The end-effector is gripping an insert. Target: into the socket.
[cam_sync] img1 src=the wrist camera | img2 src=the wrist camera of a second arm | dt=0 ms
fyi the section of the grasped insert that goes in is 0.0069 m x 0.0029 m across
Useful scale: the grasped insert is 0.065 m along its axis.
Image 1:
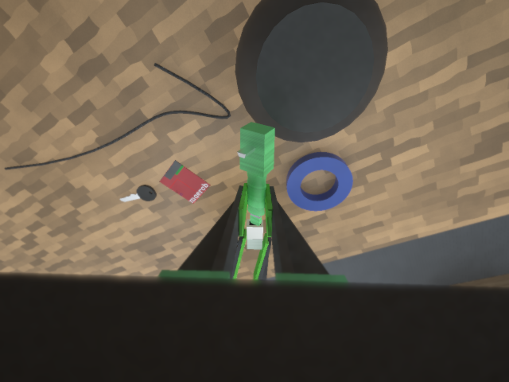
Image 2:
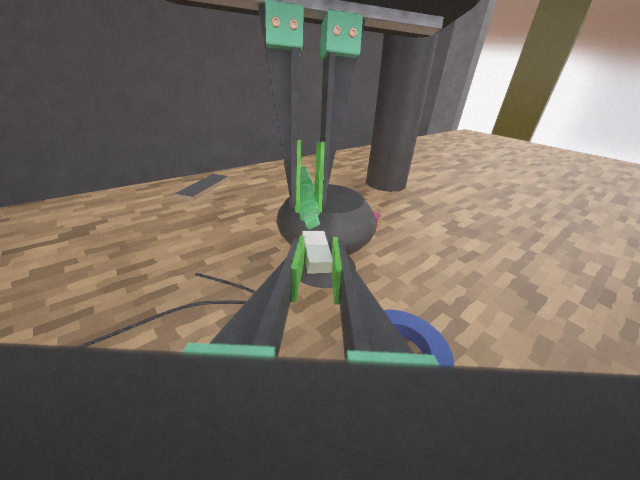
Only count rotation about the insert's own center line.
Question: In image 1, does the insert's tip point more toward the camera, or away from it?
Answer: away
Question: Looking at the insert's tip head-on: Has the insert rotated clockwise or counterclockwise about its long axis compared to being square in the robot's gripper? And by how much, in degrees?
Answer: counterclockwise, 31°
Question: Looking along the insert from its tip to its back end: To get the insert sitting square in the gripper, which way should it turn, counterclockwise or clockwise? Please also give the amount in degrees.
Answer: clockwise, 31°
